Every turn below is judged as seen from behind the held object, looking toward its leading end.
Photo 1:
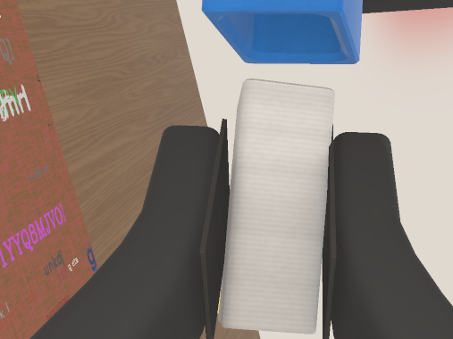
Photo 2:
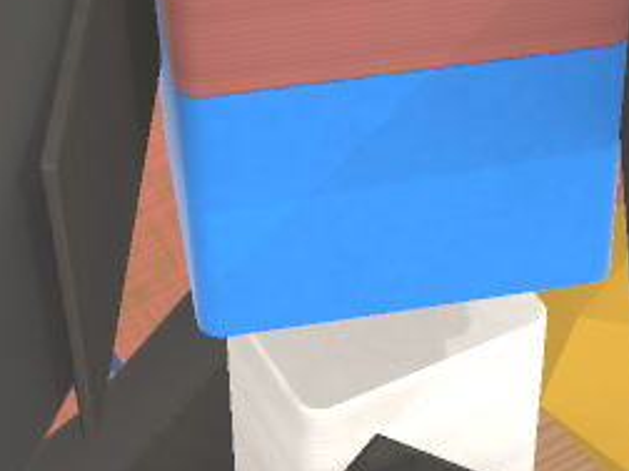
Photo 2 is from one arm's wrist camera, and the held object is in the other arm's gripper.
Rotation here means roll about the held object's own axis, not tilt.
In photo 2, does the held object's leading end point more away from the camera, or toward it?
Toward

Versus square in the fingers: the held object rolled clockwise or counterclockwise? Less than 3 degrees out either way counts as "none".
Clockwise

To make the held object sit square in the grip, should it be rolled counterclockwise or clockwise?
Counterclockwise
